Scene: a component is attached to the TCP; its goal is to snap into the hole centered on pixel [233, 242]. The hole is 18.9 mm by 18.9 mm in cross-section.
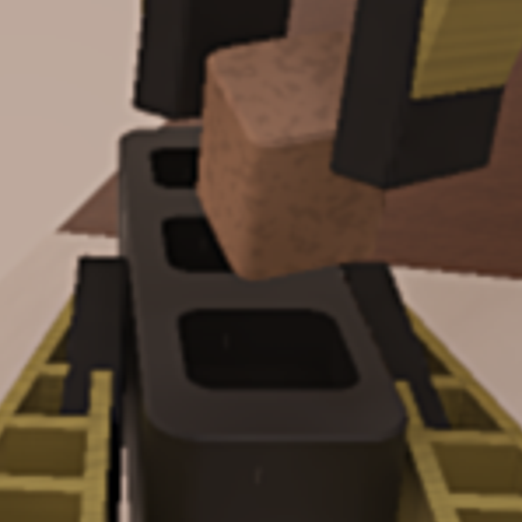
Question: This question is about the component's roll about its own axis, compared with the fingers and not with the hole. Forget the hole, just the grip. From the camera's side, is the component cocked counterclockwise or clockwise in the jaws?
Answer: clockwise
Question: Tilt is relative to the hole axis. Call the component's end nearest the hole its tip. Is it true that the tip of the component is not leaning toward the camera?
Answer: Yes
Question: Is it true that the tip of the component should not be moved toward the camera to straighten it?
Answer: No
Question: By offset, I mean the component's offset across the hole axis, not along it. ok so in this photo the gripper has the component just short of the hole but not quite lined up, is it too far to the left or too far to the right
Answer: too far to the right
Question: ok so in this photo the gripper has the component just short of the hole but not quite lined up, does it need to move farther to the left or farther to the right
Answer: farther to the left
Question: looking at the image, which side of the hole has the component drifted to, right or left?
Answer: right
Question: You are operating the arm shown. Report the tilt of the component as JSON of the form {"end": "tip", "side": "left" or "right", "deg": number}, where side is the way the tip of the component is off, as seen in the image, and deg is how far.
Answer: {"end": "tip", "side": "left", "deg": 3}
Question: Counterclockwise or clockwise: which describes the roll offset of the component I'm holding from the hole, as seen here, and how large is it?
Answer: Counterclockwise, 14°.
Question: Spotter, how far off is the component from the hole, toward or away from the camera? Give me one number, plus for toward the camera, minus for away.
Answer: +20.6 mm
